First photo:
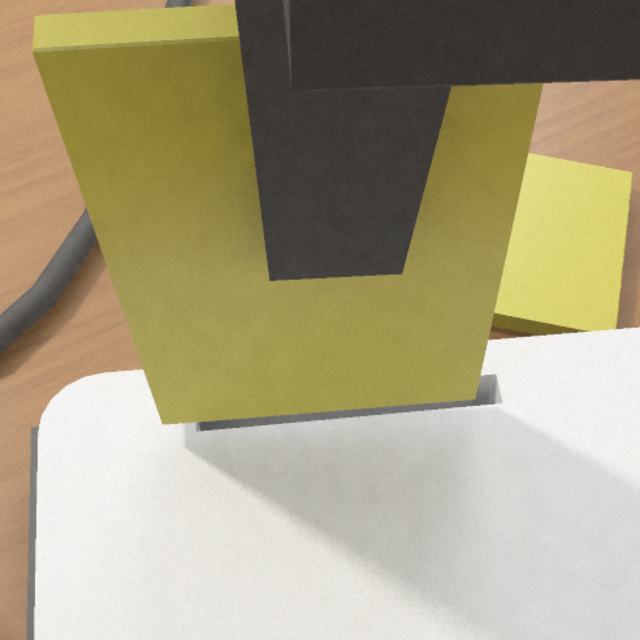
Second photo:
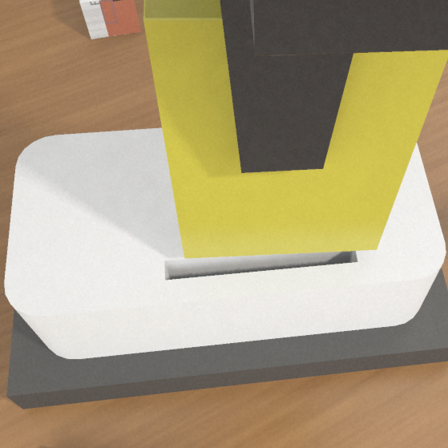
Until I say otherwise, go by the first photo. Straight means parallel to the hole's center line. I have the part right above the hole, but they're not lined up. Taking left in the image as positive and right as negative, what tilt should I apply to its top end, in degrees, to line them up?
-2°

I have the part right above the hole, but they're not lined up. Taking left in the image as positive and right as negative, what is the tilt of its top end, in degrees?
2°

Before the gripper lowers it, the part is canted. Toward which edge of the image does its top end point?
Left

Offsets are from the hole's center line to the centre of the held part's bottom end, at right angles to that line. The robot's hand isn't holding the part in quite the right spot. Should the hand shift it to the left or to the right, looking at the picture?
It should shift it to the right.

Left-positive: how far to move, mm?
-4.1 mm

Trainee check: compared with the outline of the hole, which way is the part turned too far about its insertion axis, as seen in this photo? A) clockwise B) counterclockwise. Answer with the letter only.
A

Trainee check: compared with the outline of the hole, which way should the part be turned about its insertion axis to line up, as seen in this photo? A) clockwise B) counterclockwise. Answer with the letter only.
B

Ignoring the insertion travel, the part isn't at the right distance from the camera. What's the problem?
It's too close to the camera.

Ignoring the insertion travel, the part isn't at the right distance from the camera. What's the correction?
Move it farther from the camera.
